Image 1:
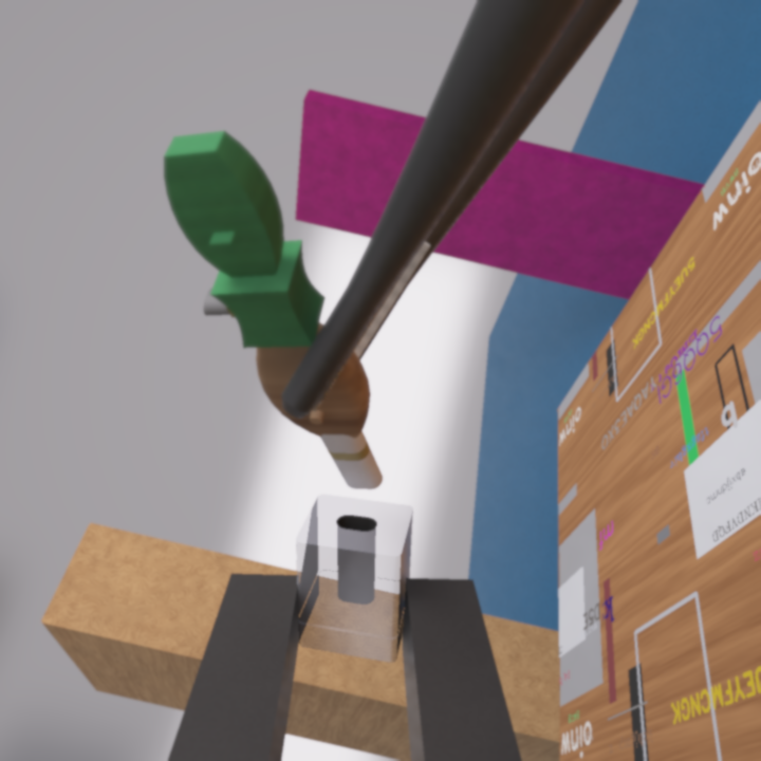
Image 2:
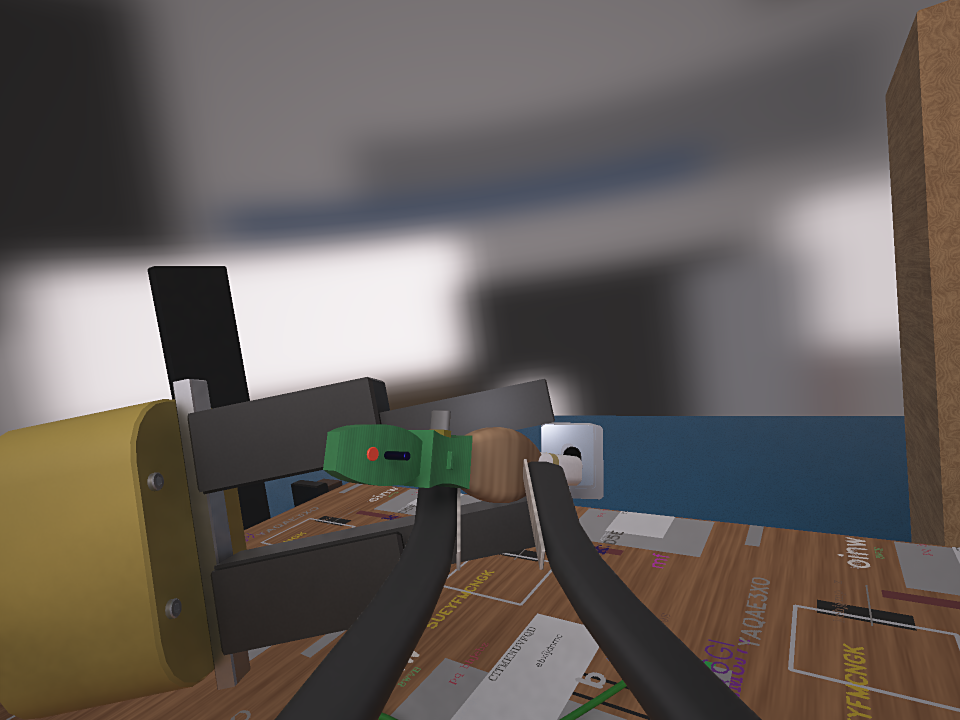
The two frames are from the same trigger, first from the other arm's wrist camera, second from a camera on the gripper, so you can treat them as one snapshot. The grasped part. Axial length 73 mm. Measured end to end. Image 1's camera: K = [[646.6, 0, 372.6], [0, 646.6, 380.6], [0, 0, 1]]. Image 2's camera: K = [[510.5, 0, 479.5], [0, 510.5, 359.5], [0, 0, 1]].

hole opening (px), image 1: x=356, y=522
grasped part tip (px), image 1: x=364, y=479
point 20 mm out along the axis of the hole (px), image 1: x=357, y=429
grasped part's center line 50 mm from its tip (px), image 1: x=273, y=299
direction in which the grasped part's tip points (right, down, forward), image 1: [0.22, 0.57, 0.79]
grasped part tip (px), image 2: x=575, y=470
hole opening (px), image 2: x=572, y=461
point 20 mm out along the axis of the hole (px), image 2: x=577, y=470
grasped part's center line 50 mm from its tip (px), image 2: x=437, y=459
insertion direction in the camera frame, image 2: [0.11, 0.10, 0.99]
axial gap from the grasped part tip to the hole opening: 9.7 mm
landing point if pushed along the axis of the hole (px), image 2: x=572, y=466
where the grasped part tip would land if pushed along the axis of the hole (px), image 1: x=364, y=523

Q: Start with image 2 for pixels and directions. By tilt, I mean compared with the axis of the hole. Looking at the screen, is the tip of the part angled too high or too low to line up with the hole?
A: Too low

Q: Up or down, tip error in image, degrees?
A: Down 7°

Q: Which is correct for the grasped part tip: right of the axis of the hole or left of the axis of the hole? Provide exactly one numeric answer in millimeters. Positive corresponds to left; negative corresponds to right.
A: -0.1

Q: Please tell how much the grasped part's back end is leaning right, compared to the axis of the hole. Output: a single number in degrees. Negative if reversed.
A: -33

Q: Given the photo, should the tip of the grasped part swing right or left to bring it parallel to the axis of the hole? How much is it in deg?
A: left, 33°

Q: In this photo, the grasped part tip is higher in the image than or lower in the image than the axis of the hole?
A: lower

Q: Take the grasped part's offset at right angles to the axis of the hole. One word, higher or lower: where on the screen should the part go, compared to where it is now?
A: higher

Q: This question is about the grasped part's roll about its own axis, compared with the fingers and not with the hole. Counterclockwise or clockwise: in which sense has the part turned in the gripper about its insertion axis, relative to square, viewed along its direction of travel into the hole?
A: Clockwise

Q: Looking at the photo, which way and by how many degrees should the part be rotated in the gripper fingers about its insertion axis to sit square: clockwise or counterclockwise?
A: counterclockwise, 5°

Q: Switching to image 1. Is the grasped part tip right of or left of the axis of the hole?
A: right
